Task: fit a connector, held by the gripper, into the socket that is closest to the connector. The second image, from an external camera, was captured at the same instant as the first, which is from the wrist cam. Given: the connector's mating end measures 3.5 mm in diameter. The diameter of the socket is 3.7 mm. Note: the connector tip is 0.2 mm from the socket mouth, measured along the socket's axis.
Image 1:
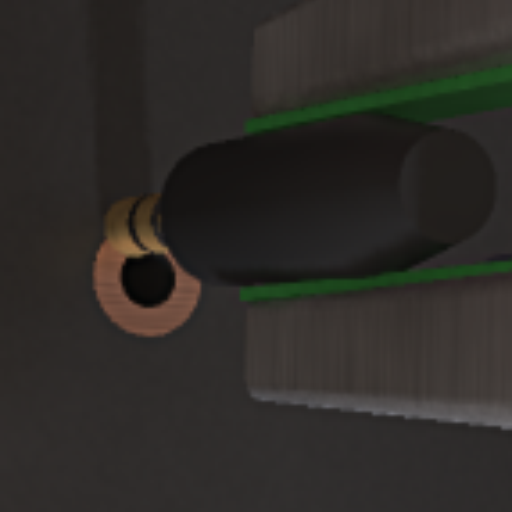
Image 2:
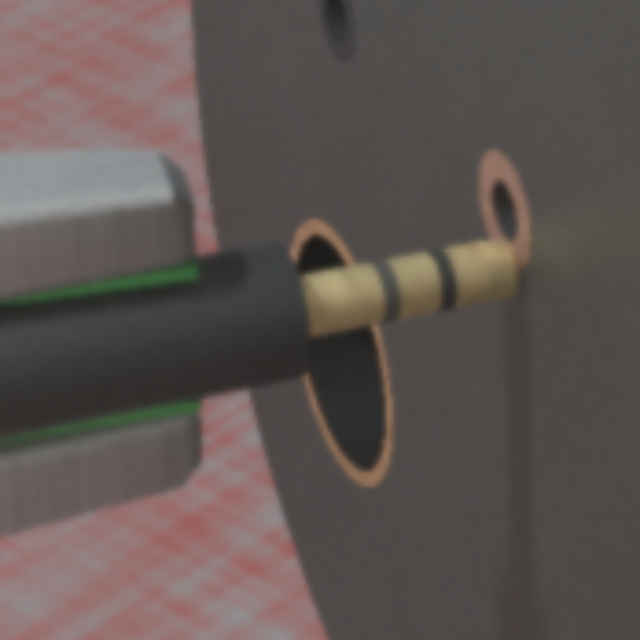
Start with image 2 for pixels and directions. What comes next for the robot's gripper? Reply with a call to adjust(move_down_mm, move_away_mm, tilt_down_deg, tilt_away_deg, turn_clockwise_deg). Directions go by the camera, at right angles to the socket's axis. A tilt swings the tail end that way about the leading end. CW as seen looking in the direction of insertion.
adjust(-3.3, -0.5, 2, 1, 0)
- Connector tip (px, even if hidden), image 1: [128, 227]
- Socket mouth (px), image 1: [147, 277]
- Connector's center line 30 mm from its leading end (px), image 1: [361, 197]
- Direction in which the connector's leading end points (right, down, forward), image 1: [-0.44, -0.10, 0.89]
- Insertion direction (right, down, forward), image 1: [-0.44, -0.06, 0.90]
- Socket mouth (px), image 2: [505, 210]
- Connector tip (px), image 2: [512, 266]
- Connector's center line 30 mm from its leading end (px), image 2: [12, 362]
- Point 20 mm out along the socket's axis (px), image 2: [178, 284]
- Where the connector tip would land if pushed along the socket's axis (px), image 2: [515, 266]
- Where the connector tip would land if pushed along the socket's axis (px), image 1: [126, 227]
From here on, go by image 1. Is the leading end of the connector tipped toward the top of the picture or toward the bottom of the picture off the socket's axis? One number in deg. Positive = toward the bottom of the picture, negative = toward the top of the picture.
-2
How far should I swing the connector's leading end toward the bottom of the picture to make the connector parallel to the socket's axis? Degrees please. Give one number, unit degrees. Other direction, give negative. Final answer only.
2
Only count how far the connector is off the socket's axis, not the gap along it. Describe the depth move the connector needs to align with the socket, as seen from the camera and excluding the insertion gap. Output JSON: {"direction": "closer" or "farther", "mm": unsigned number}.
{"direction": "farther", "mm": 0.7}
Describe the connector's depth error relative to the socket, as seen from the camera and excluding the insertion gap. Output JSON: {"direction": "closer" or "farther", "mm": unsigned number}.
{"direction": "closer", "mm": 0.7}
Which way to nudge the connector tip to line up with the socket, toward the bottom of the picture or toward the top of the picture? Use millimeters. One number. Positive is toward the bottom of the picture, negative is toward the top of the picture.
3.2
